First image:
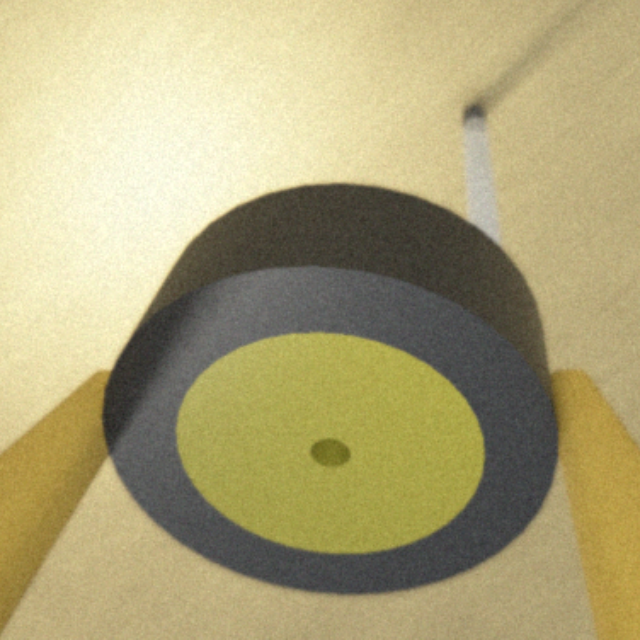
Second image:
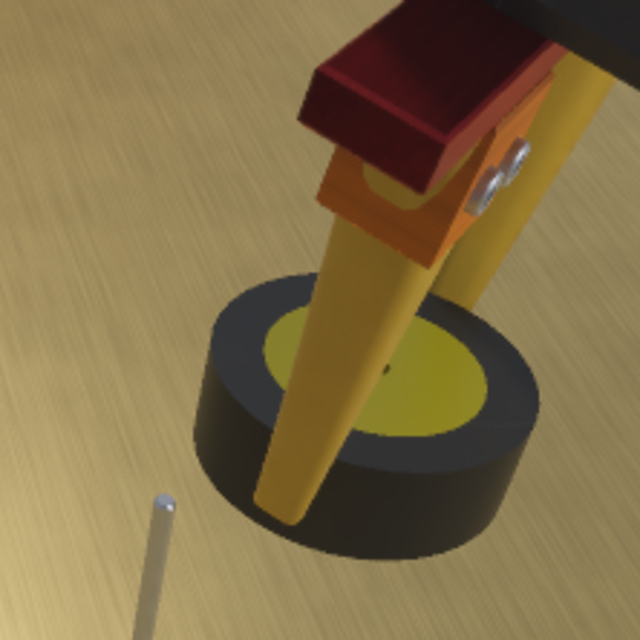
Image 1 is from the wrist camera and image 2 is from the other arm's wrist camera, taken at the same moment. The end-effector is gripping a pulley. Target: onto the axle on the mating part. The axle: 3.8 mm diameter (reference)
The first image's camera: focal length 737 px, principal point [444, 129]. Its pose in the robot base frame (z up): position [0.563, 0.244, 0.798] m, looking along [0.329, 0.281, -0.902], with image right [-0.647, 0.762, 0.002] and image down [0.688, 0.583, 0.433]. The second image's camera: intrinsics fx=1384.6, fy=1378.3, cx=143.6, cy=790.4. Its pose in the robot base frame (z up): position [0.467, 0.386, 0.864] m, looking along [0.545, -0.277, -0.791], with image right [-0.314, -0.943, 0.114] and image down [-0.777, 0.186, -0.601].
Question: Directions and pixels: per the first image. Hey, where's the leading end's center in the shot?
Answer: [352, 345]
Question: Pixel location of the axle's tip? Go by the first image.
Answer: [502, 424]
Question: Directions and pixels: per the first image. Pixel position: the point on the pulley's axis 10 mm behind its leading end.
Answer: [341, 401]
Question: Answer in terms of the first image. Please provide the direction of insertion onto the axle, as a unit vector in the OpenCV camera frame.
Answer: [0.00, -0.43, 0.90]
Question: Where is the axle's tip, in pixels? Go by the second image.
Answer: [165, 499]
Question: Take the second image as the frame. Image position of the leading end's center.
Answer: [347, 457]
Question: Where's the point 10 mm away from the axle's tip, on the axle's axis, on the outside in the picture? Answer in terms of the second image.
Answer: [173, 451]
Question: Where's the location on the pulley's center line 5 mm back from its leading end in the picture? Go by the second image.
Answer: [355, 432]
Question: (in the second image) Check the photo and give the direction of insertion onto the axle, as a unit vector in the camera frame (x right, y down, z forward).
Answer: [-0.11, 0.60, 0.79]
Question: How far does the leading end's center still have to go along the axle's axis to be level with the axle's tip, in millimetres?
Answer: 6.2 mm
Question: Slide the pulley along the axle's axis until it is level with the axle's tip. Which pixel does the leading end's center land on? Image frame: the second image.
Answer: [339, 486]
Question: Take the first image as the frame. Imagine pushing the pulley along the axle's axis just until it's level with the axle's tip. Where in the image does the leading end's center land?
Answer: [357, 315]
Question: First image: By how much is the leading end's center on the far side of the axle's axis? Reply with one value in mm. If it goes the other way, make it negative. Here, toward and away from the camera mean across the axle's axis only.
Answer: -21.2
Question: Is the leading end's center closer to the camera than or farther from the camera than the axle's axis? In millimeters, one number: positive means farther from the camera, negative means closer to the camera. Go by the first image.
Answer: -21.2
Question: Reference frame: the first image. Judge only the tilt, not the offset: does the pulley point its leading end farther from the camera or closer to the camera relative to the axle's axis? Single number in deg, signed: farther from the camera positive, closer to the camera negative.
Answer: 0
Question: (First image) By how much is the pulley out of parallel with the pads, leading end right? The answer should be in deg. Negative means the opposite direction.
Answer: 2
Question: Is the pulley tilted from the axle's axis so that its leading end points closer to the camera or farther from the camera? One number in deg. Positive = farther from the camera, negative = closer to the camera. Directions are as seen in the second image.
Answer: -2
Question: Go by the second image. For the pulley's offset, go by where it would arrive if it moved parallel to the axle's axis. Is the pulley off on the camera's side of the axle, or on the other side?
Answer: the other side
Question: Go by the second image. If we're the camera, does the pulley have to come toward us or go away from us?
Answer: toward us
